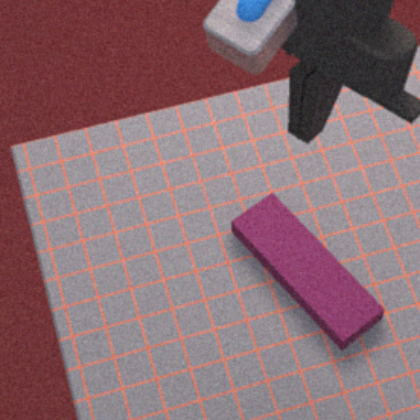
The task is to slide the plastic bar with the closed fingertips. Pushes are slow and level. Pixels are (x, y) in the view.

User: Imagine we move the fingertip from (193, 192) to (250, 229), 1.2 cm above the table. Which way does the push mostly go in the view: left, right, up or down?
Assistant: right

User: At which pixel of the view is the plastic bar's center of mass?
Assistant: (306, 269)

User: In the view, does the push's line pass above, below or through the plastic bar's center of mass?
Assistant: Through it

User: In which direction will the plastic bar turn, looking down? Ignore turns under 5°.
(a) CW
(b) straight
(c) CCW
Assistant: b
